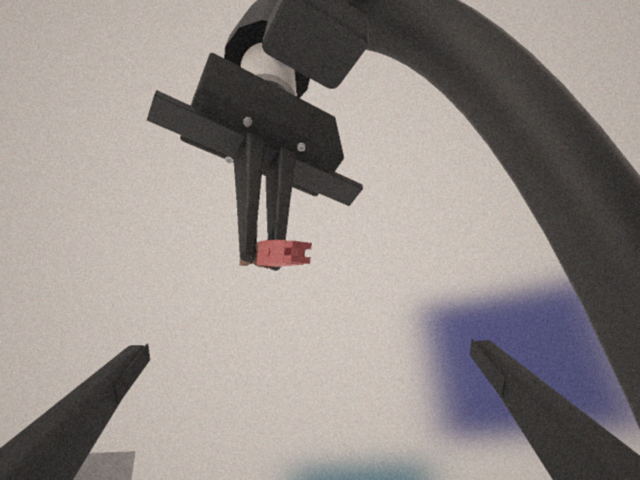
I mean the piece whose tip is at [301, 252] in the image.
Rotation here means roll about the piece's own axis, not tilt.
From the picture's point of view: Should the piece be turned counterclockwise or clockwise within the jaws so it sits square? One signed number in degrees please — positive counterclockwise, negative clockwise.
-12
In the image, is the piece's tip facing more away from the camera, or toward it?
toward
